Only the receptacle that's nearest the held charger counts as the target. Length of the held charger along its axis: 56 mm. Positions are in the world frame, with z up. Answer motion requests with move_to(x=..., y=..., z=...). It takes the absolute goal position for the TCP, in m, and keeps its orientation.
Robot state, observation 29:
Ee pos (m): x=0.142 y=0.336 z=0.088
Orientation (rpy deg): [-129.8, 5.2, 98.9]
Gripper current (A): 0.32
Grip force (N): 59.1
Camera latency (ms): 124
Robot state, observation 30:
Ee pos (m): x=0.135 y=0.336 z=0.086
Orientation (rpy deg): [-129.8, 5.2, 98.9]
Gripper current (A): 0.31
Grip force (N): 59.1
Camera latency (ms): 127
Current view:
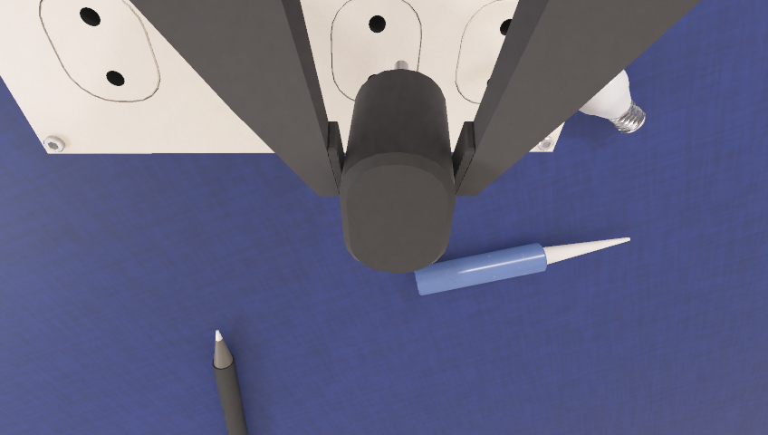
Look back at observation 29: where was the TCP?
x=0.142 y=0.336 z=0.088
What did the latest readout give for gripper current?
0.31 A
